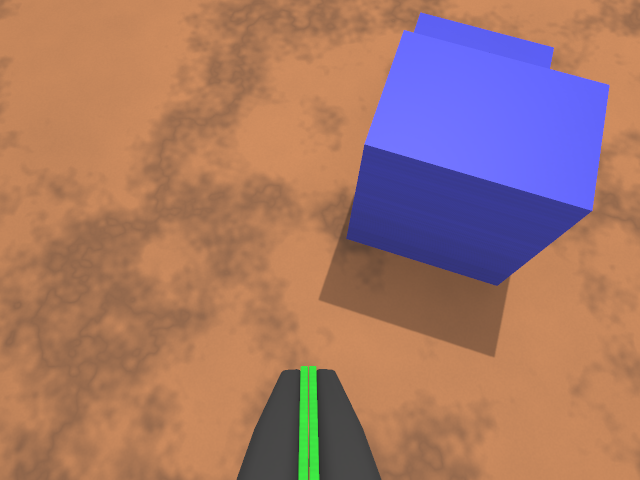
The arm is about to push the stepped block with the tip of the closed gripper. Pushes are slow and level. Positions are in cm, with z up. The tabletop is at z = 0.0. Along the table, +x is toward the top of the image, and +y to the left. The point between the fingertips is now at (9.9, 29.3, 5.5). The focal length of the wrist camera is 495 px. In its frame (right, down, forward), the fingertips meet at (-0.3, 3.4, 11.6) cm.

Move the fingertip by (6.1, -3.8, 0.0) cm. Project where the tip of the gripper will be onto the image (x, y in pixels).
(446, 161)

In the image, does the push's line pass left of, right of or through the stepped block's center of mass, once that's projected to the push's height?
Through it

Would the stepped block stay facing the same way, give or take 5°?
Yes

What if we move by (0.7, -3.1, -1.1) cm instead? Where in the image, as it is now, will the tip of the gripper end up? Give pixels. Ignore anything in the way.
(428, 362)

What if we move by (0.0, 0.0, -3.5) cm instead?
(308, 395)
